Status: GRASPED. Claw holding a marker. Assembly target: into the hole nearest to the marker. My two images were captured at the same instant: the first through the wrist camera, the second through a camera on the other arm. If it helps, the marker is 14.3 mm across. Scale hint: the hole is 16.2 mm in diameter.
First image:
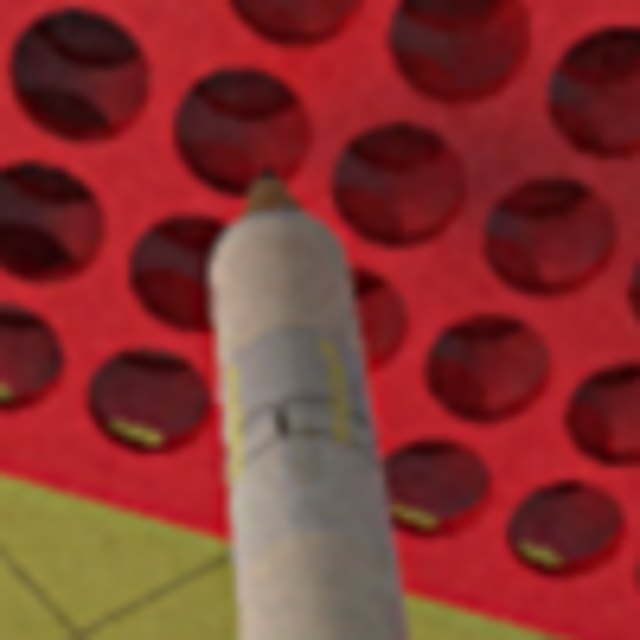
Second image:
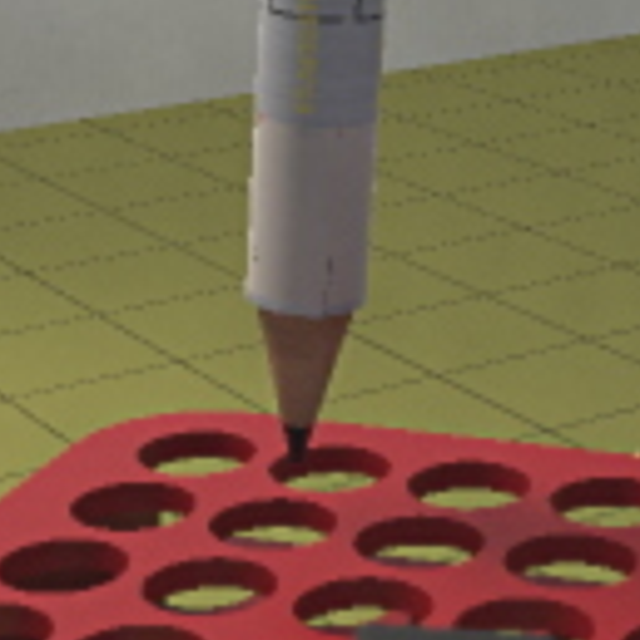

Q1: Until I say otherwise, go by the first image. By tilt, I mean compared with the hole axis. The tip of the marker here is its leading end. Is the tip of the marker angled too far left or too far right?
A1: Too far left
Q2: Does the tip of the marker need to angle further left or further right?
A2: Further right
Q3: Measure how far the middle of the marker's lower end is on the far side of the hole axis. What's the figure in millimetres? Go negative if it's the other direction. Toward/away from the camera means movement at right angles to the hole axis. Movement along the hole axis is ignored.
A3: 0
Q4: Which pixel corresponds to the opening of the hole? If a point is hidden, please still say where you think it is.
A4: [242, 133]
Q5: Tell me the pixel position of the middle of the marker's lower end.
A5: [267, 173]
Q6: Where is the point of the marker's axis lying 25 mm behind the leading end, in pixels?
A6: [282, 289]
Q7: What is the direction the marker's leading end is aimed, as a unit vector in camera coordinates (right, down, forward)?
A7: [-0.10, -0.70, 0.71]
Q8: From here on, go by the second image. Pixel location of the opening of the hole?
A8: [273, 523]
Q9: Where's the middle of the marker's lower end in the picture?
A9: [296, 460]
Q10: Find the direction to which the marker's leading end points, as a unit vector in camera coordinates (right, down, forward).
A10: [-0.08, 0.92, 0.39]
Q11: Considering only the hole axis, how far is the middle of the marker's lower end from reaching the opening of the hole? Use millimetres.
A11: 9 mm
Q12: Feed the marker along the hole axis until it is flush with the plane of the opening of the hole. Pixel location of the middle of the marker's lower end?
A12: [298, 524]
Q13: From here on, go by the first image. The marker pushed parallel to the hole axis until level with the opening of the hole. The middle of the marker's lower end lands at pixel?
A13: [270, 138]
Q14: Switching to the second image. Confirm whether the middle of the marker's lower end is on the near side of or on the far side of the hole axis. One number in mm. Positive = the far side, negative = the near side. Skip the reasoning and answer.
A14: -1
